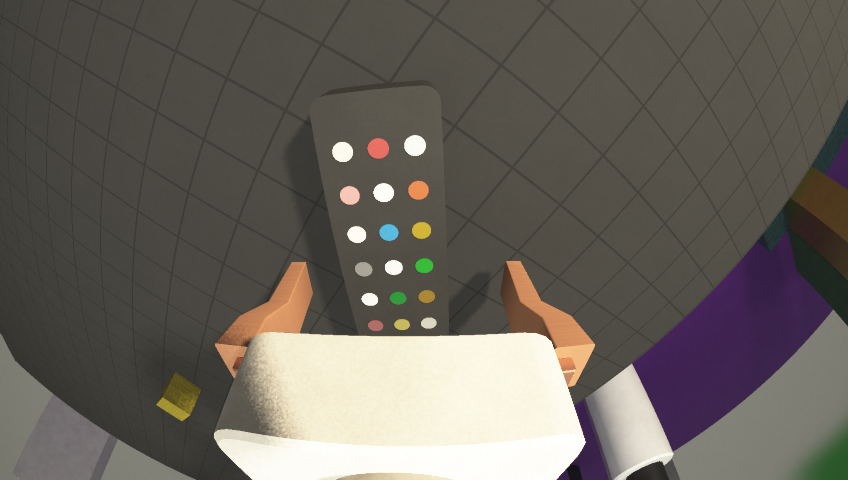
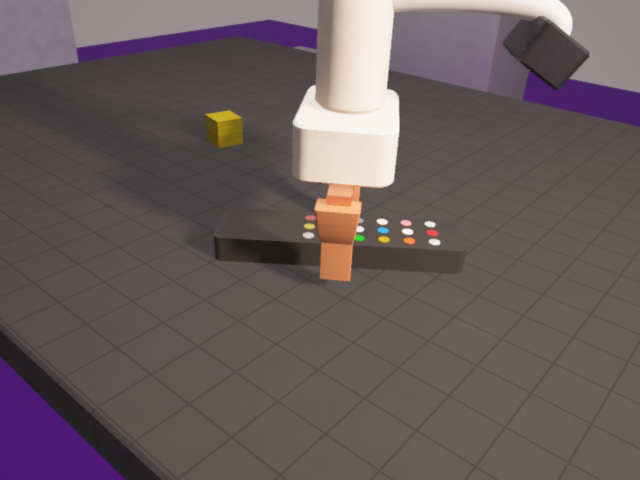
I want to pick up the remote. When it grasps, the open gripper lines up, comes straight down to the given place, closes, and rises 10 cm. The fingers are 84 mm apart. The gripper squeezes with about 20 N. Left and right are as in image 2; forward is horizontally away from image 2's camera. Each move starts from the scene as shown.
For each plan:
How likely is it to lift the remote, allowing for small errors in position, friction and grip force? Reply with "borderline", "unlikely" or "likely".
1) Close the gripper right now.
likely
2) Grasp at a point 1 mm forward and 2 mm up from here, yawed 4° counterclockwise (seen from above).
likely
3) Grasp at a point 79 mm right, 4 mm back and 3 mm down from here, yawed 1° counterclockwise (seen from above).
likely
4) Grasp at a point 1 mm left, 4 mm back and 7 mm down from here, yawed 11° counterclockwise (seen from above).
likely
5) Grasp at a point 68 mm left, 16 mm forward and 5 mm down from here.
likely
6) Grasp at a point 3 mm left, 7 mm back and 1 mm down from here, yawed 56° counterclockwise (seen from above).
unlikely
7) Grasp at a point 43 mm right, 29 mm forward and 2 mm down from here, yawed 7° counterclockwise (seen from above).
unlikely
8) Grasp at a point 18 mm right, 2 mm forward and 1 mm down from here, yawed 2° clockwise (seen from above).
likely
